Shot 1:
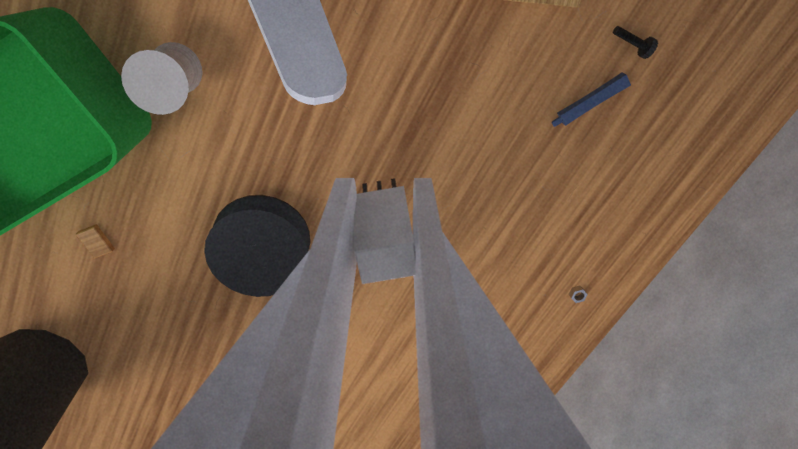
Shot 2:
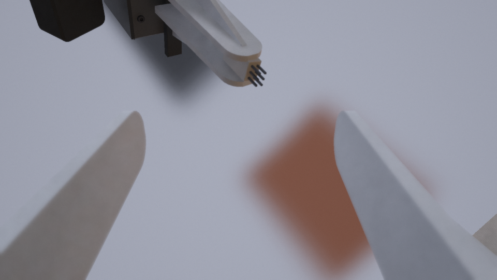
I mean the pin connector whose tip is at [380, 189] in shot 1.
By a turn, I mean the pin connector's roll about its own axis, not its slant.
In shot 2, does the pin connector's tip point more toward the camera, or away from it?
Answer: toward
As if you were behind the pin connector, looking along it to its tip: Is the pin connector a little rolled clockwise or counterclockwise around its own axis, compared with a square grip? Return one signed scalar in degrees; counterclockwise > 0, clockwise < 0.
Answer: 8.5
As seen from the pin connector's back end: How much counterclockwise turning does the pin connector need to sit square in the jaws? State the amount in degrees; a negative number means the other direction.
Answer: -8.5
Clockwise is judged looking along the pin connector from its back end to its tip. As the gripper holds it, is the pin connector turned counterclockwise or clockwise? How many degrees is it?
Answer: 8.5 deg counterclockwise
